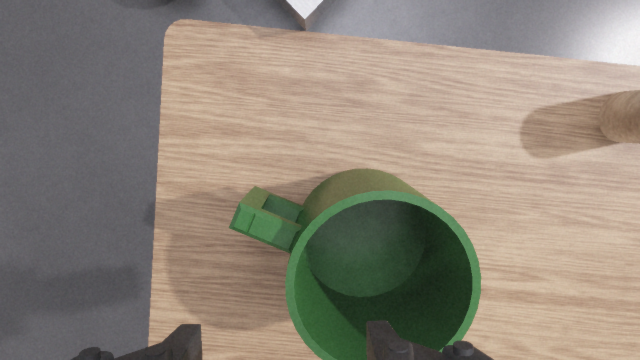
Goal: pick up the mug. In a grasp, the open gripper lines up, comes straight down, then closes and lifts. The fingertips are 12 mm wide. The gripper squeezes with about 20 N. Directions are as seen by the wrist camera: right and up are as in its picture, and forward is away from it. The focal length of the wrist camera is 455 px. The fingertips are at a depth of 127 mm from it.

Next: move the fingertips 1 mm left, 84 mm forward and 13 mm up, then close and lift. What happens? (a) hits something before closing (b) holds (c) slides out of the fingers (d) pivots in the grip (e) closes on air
b
